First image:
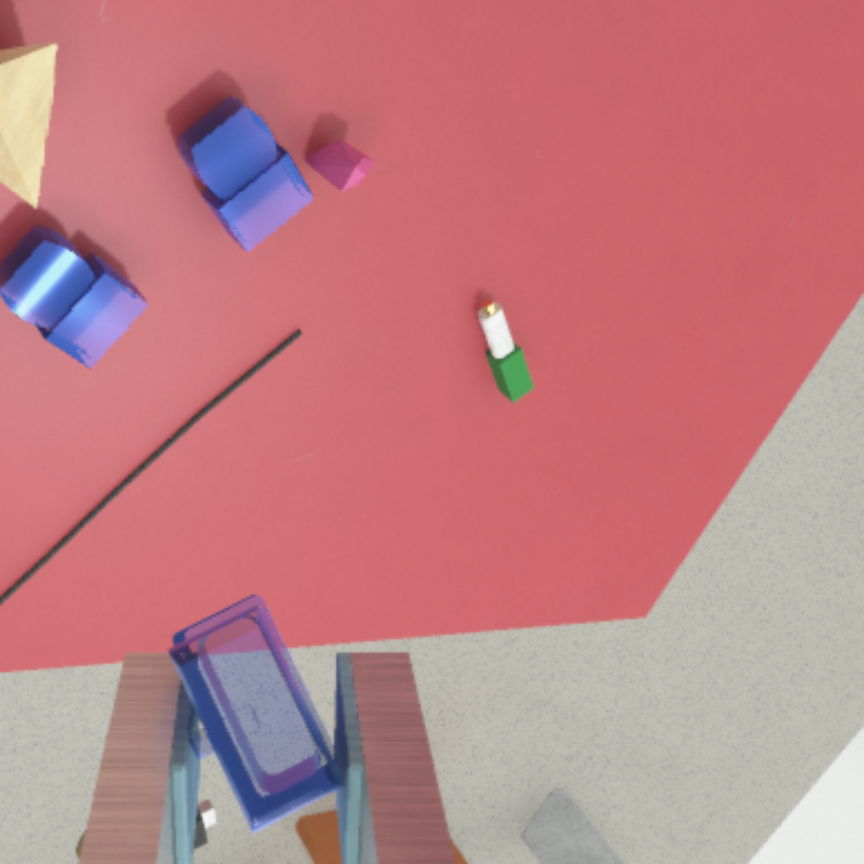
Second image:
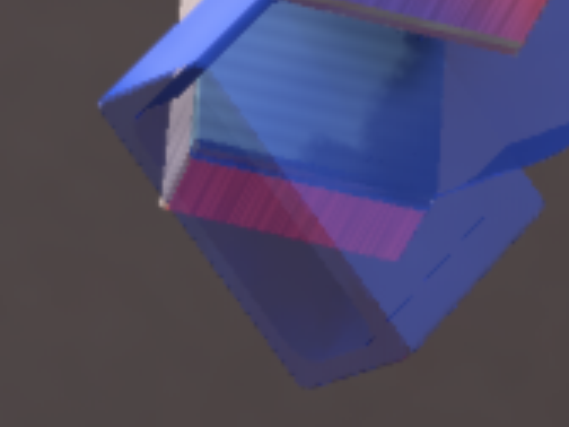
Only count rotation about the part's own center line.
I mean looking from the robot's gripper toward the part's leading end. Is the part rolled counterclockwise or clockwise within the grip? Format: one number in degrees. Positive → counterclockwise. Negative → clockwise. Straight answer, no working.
26
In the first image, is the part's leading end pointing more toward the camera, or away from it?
Away
